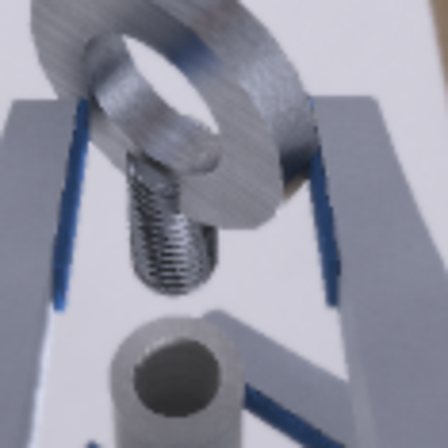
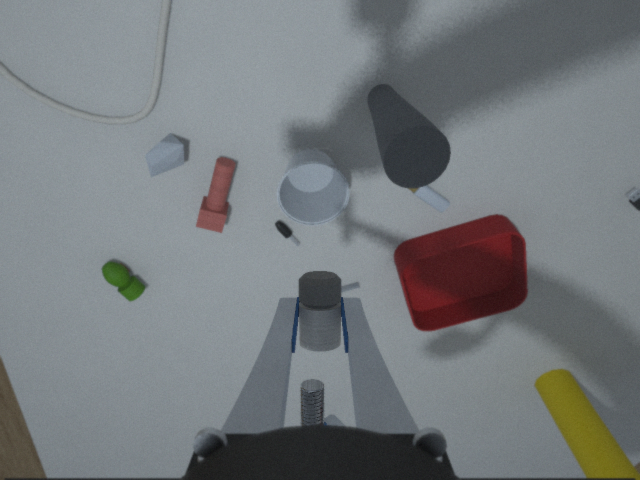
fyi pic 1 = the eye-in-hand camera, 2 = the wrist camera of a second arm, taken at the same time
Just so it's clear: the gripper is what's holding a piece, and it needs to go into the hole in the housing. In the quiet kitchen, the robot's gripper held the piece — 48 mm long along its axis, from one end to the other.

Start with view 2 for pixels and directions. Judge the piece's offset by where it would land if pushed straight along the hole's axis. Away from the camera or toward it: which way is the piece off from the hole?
away

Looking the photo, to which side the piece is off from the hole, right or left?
Left

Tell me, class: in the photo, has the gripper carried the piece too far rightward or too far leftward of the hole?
It has carried it too far leftward.
